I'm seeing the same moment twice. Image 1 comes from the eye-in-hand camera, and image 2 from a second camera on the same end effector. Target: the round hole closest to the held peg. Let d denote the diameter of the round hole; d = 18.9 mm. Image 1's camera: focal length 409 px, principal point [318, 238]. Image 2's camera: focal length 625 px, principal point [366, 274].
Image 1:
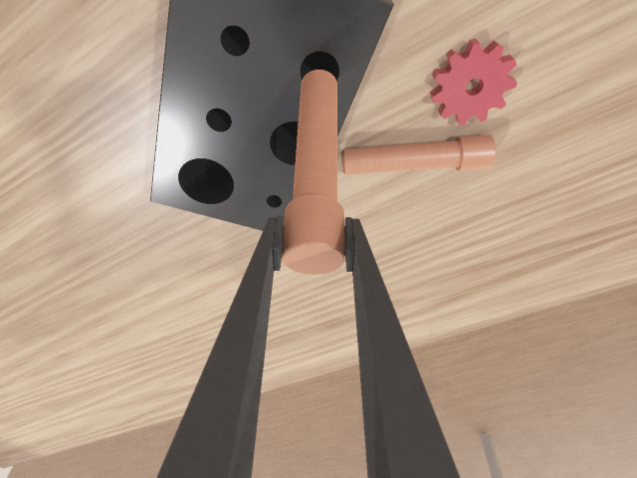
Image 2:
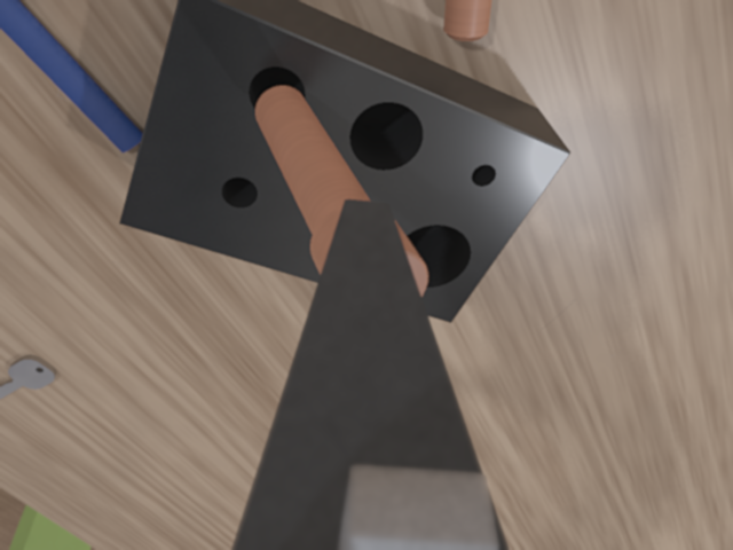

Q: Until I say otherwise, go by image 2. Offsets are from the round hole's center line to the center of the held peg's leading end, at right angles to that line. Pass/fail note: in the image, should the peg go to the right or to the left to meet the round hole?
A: To the left
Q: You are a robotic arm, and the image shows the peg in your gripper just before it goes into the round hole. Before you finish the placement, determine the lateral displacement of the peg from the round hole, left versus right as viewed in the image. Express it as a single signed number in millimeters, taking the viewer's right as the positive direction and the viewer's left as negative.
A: +1 mm
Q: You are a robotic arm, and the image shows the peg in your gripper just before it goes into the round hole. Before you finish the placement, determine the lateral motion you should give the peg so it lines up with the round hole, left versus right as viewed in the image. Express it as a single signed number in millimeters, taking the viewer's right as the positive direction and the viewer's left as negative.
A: -1 mm
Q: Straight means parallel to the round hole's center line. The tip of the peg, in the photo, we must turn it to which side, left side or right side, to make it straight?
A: right
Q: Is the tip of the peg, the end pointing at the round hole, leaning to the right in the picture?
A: No
